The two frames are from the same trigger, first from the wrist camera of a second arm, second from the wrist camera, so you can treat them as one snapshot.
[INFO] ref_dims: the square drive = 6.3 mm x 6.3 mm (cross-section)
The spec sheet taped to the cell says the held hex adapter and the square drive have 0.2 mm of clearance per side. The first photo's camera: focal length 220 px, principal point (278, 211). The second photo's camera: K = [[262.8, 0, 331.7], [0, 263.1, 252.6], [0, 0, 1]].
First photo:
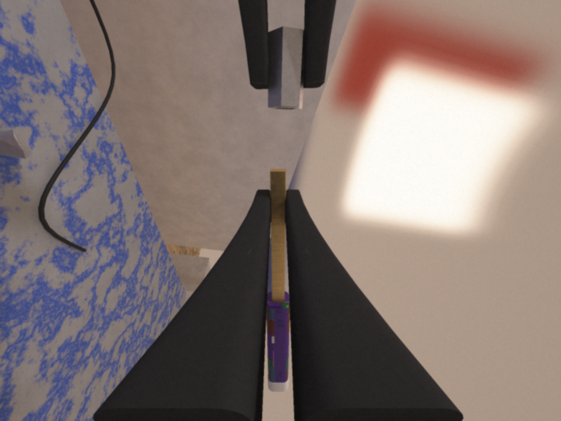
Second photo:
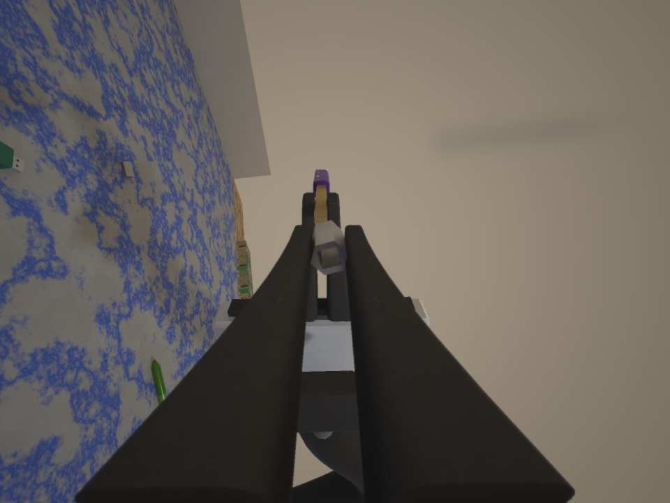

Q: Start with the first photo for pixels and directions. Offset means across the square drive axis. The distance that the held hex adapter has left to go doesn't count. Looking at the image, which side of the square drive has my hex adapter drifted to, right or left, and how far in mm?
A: Right, 2.6 mm
